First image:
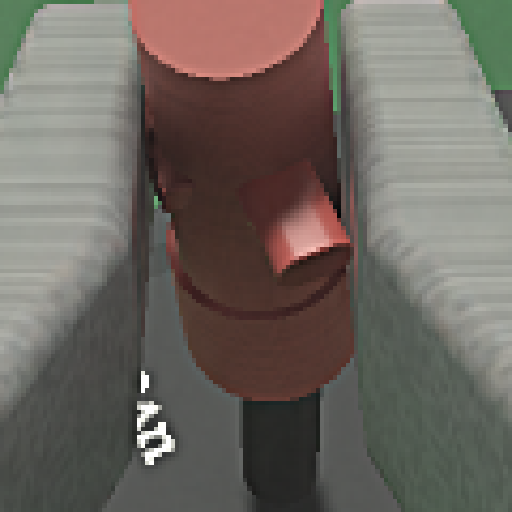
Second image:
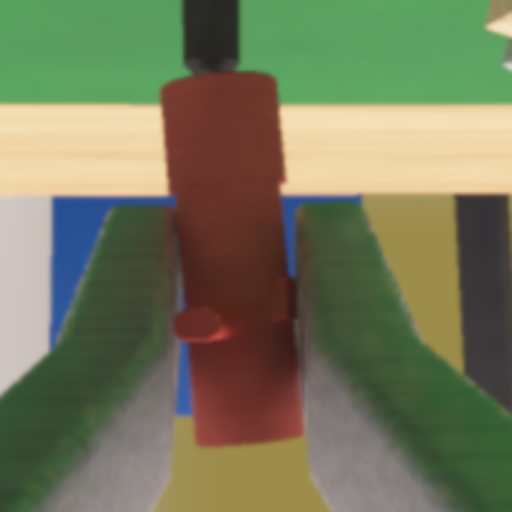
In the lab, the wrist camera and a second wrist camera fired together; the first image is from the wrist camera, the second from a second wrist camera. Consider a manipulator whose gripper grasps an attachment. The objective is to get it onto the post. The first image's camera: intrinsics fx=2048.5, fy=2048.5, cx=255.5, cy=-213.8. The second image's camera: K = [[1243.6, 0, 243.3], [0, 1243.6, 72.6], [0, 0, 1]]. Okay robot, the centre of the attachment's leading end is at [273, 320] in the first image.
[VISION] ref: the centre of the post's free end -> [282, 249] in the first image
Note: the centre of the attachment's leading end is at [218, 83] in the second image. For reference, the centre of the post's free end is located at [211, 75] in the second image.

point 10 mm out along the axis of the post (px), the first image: [283, 168]
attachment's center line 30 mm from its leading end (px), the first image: [231, 39]
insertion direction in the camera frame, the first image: [0.00, 0.68, 0.73]
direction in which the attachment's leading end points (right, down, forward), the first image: [0.08, 0.69, 0.72]
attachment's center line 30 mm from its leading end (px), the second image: [246, 398]
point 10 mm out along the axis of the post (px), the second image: [212, 171]
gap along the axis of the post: 2.3 mm
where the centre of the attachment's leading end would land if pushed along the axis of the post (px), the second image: [217, 60]
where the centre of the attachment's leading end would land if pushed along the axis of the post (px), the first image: [273, 337]
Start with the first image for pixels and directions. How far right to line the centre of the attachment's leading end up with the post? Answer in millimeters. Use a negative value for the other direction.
0.6
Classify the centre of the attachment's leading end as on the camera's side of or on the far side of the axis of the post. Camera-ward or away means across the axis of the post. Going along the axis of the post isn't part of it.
camera's side
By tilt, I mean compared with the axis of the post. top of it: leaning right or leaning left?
left
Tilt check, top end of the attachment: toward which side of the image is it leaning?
Left
